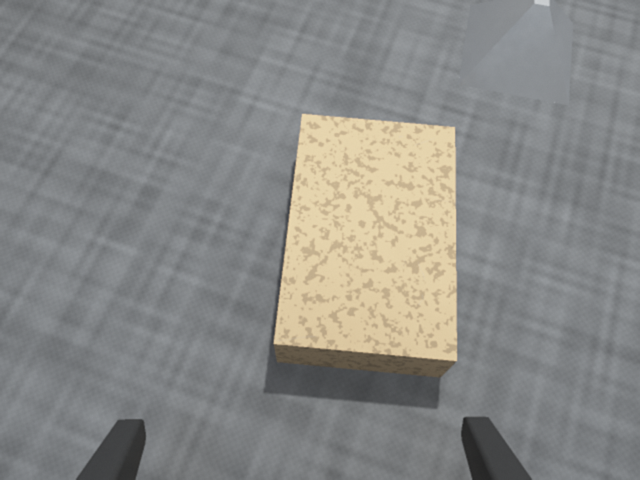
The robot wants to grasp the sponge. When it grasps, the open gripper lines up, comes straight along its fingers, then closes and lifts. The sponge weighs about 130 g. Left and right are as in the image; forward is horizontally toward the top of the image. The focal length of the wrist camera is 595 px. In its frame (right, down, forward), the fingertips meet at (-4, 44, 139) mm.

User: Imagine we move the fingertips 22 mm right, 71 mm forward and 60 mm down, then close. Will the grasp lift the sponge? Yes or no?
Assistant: Yes

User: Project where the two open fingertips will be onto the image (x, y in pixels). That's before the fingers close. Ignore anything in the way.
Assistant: (267, 253) and (463, 253)

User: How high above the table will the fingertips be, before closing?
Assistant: 19 mm
